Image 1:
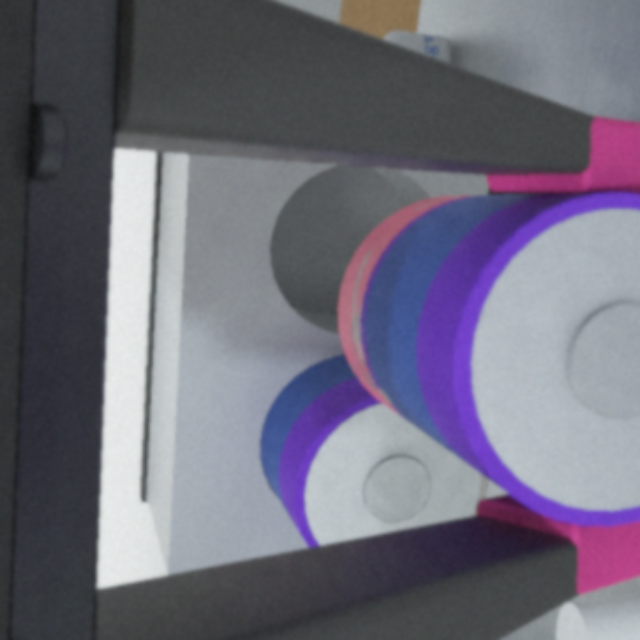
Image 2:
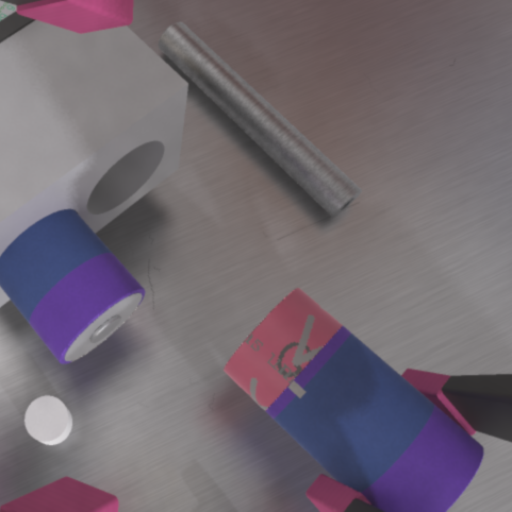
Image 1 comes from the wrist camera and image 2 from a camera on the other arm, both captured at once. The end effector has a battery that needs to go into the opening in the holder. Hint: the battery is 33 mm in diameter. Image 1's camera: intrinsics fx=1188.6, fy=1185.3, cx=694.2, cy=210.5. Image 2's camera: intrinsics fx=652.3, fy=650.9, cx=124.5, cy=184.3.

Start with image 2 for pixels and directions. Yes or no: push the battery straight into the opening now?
No. Tilt the battery's back end 4° left, pivoting on its tip. Move the battery 1.6 mm right and 2.0 mm to the far side. Then slide it straight in.

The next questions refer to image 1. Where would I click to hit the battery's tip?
(455, 309)

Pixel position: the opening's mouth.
(361, 249)

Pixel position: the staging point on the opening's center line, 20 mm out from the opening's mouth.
(388, 261)

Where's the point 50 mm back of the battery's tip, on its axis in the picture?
(579, 347)

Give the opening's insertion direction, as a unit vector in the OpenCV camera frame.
[-0.48, -0.08, 0.87]

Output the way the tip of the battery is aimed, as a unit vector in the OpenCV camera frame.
[-0.45, -0.01, 0.90]

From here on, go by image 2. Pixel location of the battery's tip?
(260, 328)

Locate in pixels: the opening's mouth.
(126, 178)

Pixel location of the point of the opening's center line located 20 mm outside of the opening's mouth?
(166, 221)

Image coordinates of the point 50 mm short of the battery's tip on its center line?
(404, 460)

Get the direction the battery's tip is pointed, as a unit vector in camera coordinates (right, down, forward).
[-0.69, -0.62, 0.36]

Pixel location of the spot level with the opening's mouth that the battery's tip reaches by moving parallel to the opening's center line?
(121, 180)

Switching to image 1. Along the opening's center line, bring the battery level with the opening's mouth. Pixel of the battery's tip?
(353, 260)
